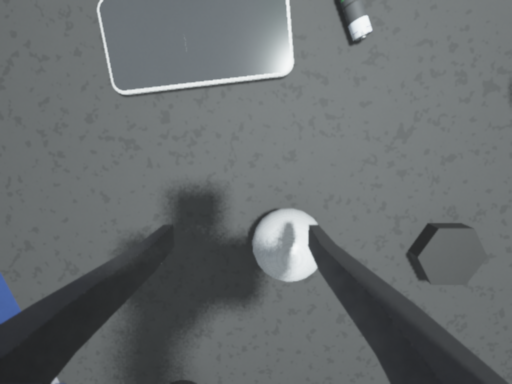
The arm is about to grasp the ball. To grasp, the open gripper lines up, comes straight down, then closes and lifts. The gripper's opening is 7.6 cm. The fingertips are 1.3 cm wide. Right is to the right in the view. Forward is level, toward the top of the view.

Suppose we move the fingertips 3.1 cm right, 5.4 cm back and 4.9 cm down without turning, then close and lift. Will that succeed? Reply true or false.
false
